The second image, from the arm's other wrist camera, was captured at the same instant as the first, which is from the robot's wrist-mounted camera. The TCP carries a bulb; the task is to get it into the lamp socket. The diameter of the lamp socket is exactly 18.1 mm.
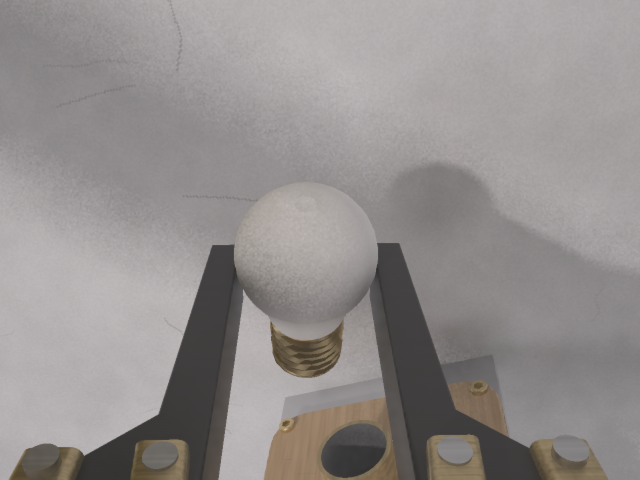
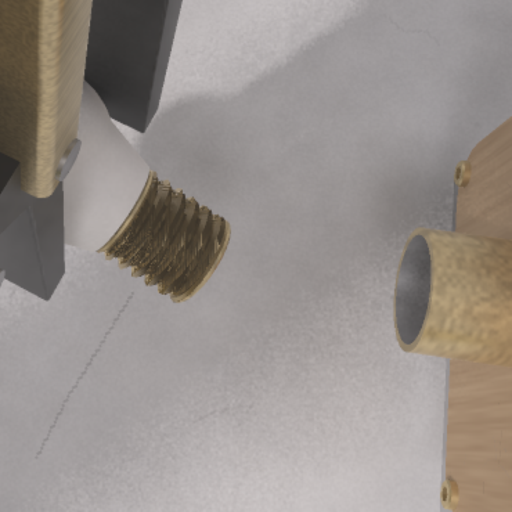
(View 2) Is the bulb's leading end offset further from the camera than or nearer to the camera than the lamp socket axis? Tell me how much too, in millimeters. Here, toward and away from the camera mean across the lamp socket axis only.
Further, 1 mm
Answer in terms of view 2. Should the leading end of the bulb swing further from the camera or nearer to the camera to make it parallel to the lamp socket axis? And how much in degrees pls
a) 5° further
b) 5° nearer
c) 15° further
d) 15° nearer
d
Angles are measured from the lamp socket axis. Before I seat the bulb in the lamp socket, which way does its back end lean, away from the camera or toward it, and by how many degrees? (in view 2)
Toward the camera, by 15 degrees.
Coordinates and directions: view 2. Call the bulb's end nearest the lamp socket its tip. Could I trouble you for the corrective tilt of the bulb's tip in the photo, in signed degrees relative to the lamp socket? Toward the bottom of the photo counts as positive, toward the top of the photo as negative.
-24°
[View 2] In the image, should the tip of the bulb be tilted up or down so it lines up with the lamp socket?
up
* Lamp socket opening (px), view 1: (353, 449)
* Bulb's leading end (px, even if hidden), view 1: (307, 349)
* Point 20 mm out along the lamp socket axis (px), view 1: (328, 394)
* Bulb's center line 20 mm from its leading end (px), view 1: (306, 299)
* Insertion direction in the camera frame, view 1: [0.34, 0.83, 0.45]
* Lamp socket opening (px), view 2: (412, 289)
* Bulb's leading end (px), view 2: (202, 262)
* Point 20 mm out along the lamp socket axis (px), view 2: (289, 271)
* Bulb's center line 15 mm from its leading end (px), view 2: (129, 214)
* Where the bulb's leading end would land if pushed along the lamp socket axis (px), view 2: (410, 292)
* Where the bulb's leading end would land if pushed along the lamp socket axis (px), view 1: (352, 447)
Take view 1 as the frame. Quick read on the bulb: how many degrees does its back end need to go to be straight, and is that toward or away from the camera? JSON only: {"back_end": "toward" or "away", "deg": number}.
{"back_end": "away", "deg": 26}
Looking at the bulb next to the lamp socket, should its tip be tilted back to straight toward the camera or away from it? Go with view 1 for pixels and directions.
Its tip should be tilted back toward the camera.
